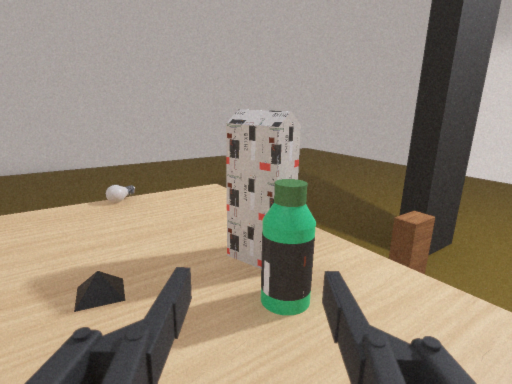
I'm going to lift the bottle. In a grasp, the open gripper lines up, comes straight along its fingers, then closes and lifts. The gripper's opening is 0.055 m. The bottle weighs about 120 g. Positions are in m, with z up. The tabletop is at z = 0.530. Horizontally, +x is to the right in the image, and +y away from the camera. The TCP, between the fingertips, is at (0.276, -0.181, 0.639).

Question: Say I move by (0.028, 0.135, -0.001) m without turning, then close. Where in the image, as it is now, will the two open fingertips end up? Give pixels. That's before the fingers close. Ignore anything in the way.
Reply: (257, 194) and (323, 196)

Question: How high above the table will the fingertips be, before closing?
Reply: 0.108 m

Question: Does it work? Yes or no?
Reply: No
